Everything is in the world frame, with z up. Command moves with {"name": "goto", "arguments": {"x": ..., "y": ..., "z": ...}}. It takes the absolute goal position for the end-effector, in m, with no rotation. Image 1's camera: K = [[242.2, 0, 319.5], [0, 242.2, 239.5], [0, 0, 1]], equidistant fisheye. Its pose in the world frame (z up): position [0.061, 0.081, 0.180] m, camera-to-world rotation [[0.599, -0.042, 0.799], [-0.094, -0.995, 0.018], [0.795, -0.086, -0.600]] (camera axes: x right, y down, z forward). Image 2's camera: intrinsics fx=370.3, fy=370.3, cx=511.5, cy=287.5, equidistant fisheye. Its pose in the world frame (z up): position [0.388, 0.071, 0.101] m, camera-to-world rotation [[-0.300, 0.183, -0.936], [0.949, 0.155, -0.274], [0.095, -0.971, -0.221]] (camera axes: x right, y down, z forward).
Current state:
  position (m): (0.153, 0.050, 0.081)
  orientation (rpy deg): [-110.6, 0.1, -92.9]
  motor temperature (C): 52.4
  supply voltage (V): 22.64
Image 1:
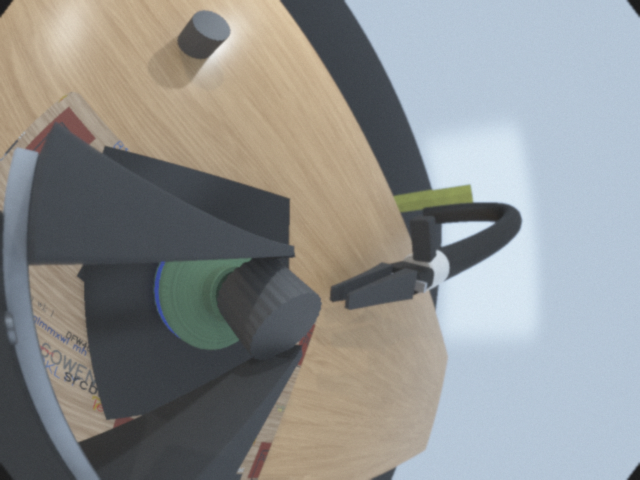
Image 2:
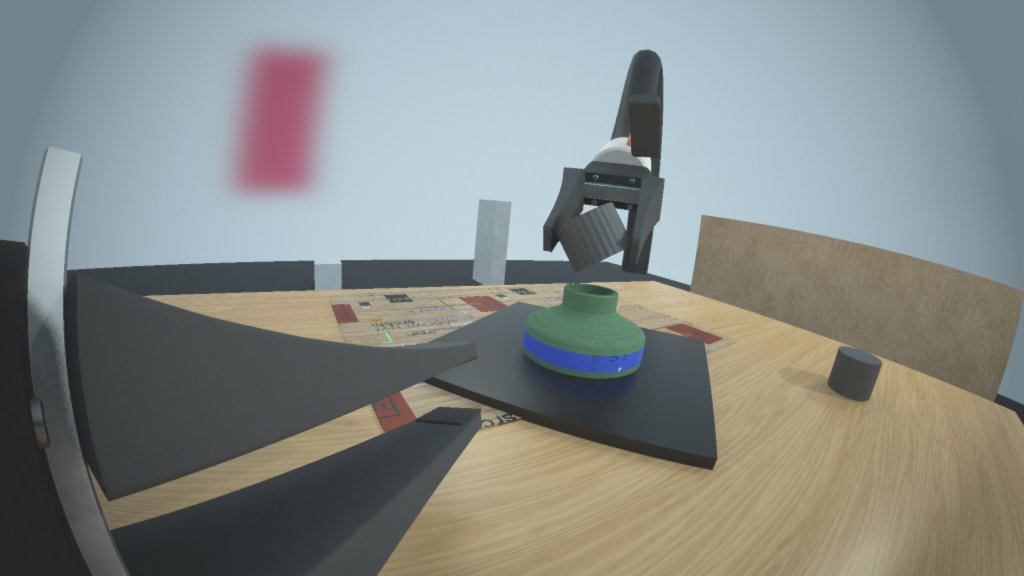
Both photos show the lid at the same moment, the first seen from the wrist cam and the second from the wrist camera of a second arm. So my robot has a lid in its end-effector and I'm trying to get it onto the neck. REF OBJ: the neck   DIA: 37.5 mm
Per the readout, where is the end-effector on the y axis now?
0.050 m
